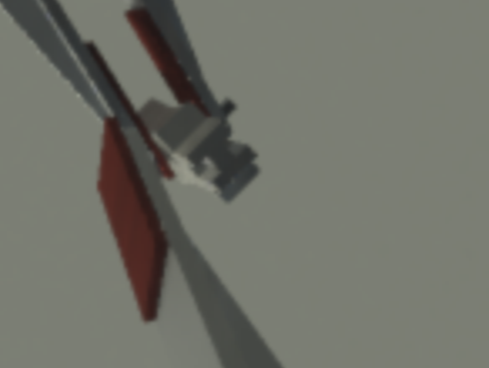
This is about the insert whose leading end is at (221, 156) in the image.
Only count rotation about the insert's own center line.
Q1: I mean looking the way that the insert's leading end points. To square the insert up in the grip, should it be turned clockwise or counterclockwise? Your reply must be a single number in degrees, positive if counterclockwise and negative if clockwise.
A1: 13
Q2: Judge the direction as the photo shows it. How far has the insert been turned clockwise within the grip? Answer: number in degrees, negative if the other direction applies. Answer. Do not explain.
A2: -13
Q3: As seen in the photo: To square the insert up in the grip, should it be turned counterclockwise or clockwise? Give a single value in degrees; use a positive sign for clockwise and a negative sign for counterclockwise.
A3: 13
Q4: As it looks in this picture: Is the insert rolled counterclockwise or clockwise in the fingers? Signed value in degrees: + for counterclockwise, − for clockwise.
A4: 13
